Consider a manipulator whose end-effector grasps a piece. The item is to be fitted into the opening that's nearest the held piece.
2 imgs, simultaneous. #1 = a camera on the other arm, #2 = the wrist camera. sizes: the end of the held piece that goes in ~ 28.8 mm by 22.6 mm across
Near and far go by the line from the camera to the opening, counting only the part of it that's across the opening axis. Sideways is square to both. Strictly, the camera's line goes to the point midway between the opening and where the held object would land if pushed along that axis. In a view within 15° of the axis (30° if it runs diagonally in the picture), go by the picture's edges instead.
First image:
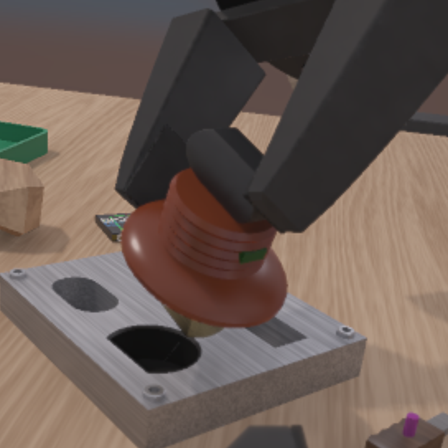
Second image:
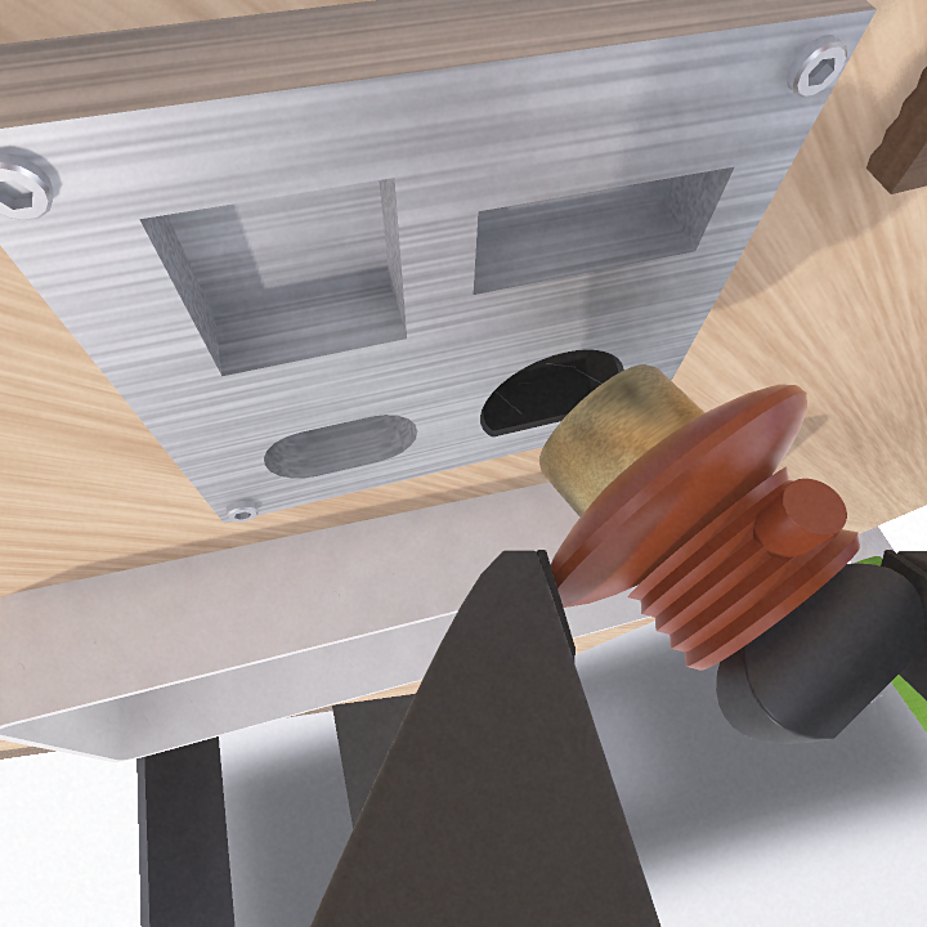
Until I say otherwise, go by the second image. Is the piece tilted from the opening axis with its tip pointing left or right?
Left

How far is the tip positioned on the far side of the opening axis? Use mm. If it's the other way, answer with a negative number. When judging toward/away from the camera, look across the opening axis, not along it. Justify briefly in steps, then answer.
The second image: tip at (595, 419), opening at (552, 400)
The first image: tip at (187, 307), opening at (152, 347)
Let g be the gap along the axis, d the offset away from the second image's camera, and s the offset to the right in the second image
s ≈ 6.3 mm
In the second image it looks 6.6 mm out along the axis: 0.87 g + 0.49 d - 0.01 s = 6.6
In the first image it looks 13.8 mm out along the axis: 0.87 g - 0.41 d - 0.26 s = 13.8
Solving: g = 13.2 mm, d = -9.8 mm
Answer: -9.8

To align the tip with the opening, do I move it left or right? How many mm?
Left, 6.3 mm

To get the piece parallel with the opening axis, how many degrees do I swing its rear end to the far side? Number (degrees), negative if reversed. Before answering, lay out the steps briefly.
If it were straight, the piece would be seen about 64° from end-on
It's seen about 73° from end-on
Its rear end leans 73 - 64 = 9° to the far side, so its tip points to the near side
Answer: -9
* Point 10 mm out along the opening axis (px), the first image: (154, 320)
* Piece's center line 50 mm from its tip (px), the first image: (233, 181)
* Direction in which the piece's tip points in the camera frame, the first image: [-0.28, 0.71, 0.65]
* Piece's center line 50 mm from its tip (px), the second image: (805, 639)
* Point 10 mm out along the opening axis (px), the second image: (568, 438)
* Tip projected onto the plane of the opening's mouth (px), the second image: (570, 365)
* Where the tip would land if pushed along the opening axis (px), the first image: (184, 342)
